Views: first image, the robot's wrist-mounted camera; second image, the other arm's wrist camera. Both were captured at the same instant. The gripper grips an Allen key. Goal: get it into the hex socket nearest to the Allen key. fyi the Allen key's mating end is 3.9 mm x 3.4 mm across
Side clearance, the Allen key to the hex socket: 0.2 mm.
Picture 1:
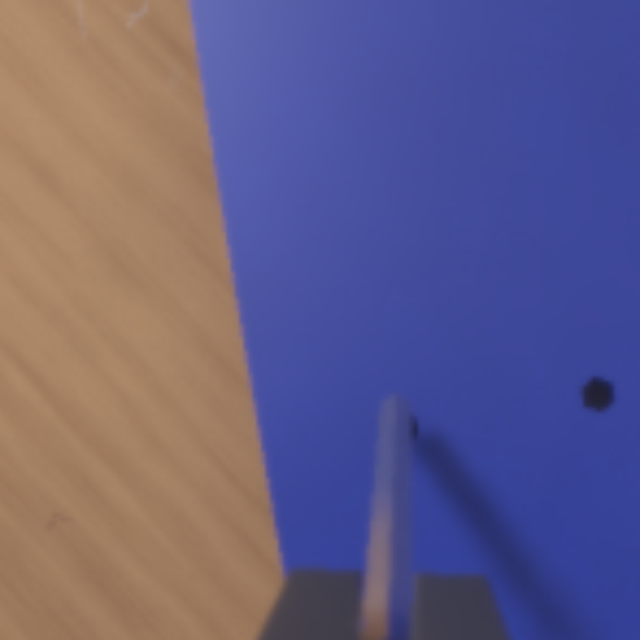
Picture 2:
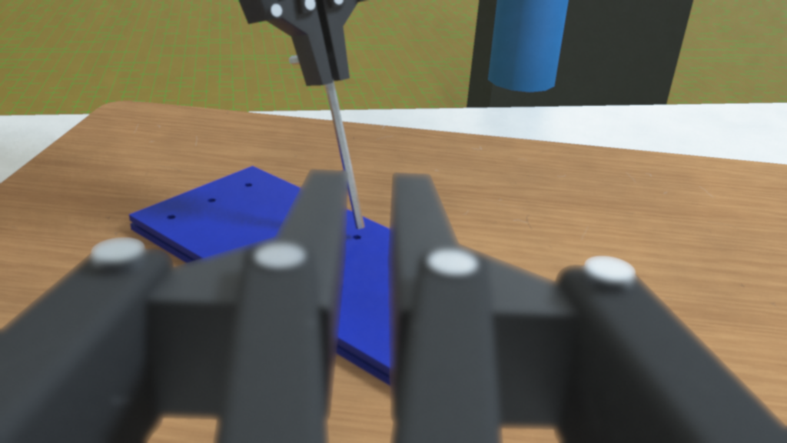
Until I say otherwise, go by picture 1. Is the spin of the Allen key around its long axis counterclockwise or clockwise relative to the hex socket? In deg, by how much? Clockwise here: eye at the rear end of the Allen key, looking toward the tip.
Hard to tell from this view: somewhere between 30° clockwise and 1° counterclockwise. I'd look again from closer, or from another side.
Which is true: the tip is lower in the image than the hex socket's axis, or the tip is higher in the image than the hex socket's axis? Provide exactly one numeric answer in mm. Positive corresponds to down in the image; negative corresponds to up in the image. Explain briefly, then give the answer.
Tip at (395, 410), hex socket at (401, 428)
Gap along the axis ≈ 5.4 mm
Pushed straight in, it lands at (398, 413)
Its miss has a component of 14.9 px up in the image
Scale that way ≈ 8.74 px/mm
Offset = 14.9 / 8.74 = 1.7 mm
So: -1.7
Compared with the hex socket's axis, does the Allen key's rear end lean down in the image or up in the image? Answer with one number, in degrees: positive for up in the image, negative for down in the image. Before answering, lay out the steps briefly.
Tip at (395, 410)
50 mm back along its center line: (388, 573)
If it were straight, that would be at (357, 366)
The difference has a component of 206.7 px down in the image
At about 12.96 px/mm, that's 206.7 / 12.96 = 15.9 mm
Its rear end leans asin(15.9 / 50) = 19° that way, so its tip points up in the image
So: -19
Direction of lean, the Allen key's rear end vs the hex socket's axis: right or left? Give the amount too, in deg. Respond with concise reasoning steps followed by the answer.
Tip at (395, 410)
50 mm back along its center line: (388, 573)
If it were straight, that would be at (357, 366)
The difference has a component of 29.2 px right
At about 12.87 px/mm, that's 29.2 / 12.87 = 2.3 mm
Its rear end leans asin(2.3 / 50) = 3° that way, so its tip points left
So: Right, 3°
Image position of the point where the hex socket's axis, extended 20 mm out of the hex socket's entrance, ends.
(390, 417)
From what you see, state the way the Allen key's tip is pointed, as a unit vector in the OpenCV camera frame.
[-0.01, -0.42, 0.91]
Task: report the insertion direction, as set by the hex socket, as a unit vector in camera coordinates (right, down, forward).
[0.03, -0.11, 0.99]
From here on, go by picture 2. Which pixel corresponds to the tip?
(360, 228)
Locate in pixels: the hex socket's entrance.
(356, 237)
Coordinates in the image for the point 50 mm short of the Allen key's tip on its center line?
(336, 116)
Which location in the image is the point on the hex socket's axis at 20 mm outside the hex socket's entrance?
(358, 197)
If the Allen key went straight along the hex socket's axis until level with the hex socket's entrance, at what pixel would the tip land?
(359, 238)
